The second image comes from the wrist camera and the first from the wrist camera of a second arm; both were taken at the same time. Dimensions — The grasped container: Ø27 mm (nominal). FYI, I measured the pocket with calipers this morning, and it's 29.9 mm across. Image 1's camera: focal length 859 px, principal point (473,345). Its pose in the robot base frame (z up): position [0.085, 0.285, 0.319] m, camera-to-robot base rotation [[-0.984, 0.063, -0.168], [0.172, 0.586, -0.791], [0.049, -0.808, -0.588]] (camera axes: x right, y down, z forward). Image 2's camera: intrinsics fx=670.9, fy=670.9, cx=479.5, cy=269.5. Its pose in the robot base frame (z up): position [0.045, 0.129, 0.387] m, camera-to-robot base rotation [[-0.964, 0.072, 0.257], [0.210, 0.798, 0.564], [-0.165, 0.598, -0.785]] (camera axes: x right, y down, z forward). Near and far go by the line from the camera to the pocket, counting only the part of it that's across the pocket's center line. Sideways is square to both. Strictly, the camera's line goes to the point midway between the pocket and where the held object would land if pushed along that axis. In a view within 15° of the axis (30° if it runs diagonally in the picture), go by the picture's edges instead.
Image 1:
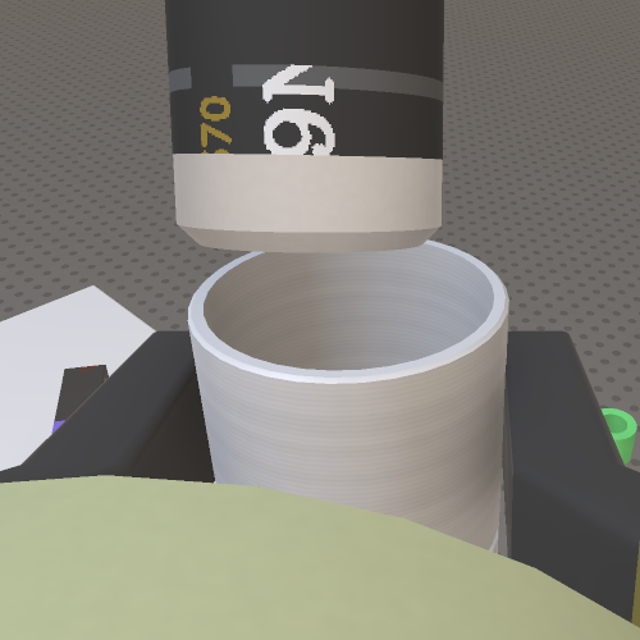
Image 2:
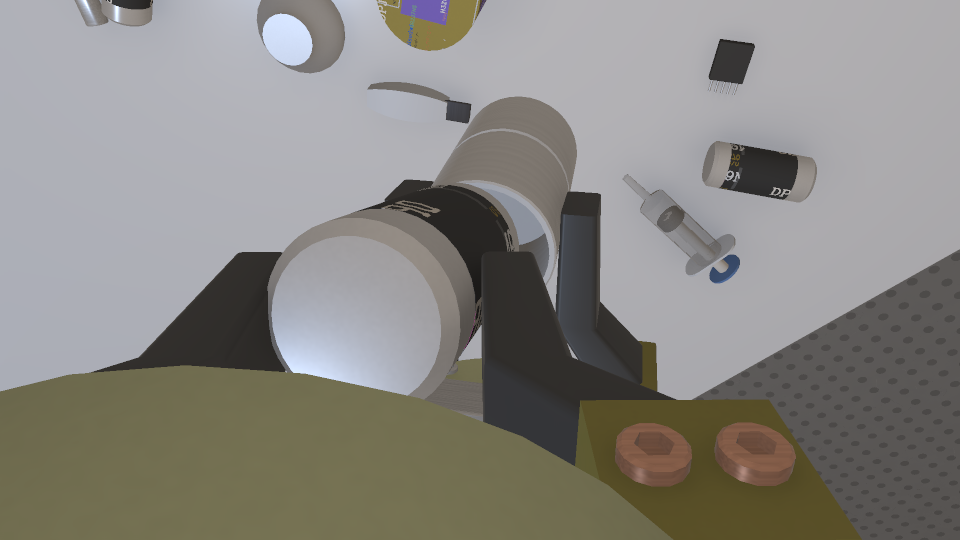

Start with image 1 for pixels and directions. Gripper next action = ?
Swing the grasped container's tail end 3.2° left and 19.1° toward the camera, pivoting on its leading end. Shift the grasped container 0.0036 m right and 0.0039 m toward the camera. Then slide it straight in.
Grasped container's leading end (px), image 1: (313,242)
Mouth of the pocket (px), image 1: (351,294)
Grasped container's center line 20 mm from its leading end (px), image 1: (309,42)
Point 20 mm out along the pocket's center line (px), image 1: (340,101)
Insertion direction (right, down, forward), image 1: [-0.02, 0.86, 0.51]
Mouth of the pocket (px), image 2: (481,250)
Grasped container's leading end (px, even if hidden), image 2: (457,245)
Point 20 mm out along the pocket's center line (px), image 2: (460,301)
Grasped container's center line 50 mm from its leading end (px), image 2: (376,307)
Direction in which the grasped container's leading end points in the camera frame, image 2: [0.19, -0.21, 0.96]
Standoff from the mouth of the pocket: 0.0043 m
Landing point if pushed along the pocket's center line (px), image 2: (461,235)
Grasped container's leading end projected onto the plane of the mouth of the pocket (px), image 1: (316,279)

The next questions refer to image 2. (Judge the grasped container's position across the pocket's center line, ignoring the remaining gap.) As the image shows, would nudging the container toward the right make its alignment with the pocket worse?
No

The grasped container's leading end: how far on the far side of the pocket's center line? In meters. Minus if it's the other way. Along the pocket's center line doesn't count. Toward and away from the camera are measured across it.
-0.0015

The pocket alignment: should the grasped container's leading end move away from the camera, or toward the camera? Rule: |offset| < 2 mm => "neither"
neither
